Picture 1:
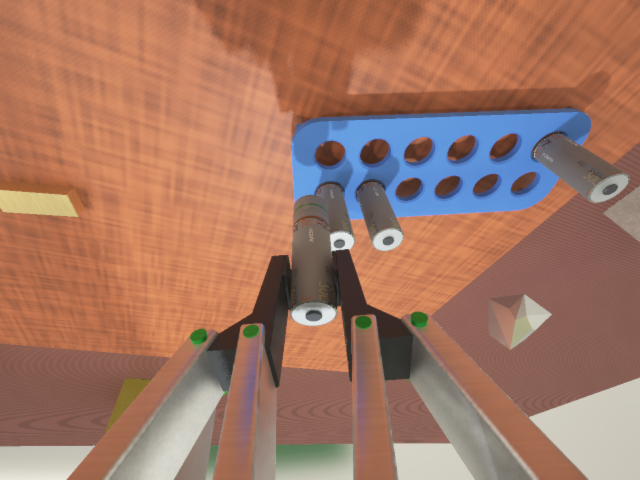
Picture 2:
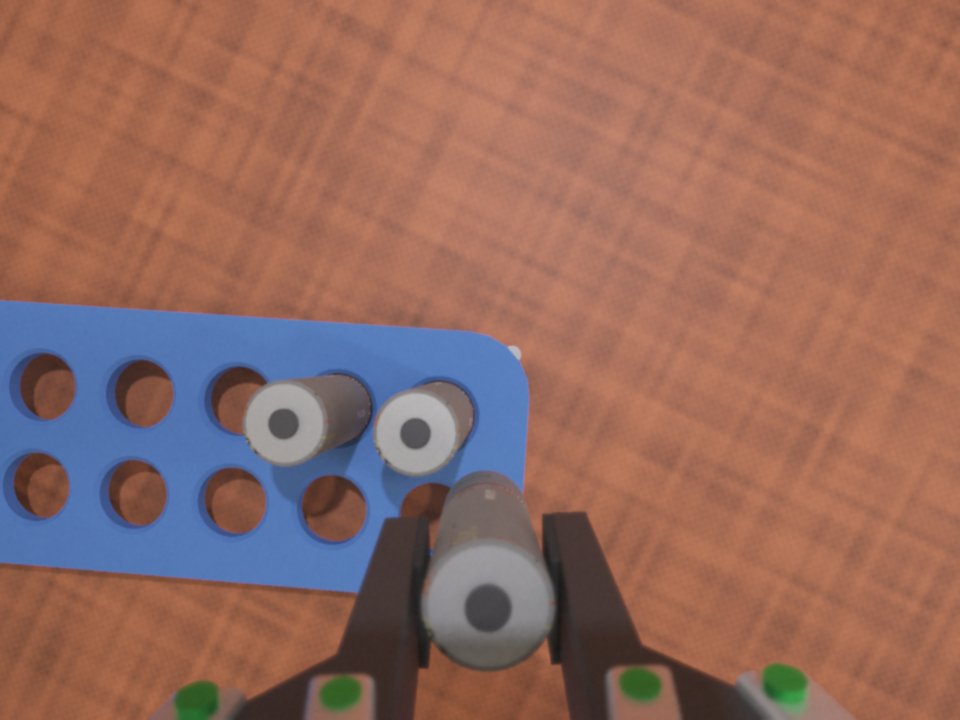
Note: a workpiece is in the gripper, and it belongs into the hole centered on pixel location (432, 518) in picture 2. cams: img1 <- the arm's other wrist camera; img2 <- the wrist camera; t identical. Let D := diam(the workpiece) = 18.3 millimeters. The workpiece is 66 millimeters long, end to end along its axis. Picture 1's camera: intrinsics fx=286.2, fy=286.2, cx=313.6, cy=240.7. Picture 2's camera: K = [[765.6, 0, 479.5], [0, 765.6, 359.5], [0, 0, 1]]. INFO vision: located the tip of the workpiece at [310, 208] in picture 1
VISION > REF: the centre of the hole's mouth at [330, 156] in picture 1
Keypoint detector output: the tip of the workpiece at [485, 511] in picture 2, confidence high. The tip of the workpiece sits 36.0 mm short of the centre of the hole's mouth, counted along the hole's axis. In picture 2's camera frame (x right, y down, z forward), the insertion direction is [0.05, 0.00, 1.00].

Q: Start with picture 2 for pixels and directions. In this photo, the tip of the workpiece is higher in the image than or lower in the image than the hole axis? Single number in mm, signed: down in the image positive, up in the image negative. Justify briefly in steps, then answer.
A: Tip at [485, 511], hole at [432, 518]
Gap along the axis ≈ 36.0 mm
Pushed straight in, it lands at [491, 484]
Its miss has a component of 35.1 px up in the image
Scale that way ≈ 3.72 px/mm
Offset = 35.1 / 3.72 = 9.4 mm
=> -9.4

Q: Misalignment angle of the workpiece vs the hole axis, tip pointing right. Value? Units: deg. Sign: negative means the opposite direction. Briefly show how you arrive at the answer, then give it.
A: Tip at [485, 511]
50 mm back along its center line: [487, 575]
If it were straight, that would be at [470, 575]
The difference has a component of 16.2 px right
At about 6.41 px/mm, that's 16.2 / 6.41 = 2.5 mm
Its back end leans asin(2.5 / 50) = 3° that way, so its tip points left
=> -3

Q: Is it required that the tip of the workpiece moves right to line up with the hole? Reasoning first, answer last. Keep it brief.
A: Tip at [485, 511], hole at [432, 518]
Gap along the axis ≈ 36.0 mm
Pushed straight in, it lands at [491, 484]
Its miss has a component of 58.7 px right
Scale that way ≈ 3.71 px/mm
Offset = 58.7 / 3.71 = 15.8 mm
=> No
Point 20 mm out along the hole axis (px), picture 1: [335, 174]
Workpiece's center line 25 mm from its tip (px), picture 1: [311, 240]
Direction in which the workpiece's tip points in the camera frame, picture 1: [-0.03, -0.70, 0.71]
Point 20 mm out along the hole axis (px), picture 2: [423, 536]
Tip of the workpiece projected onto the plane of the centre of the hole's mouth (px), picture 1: [306, 173]
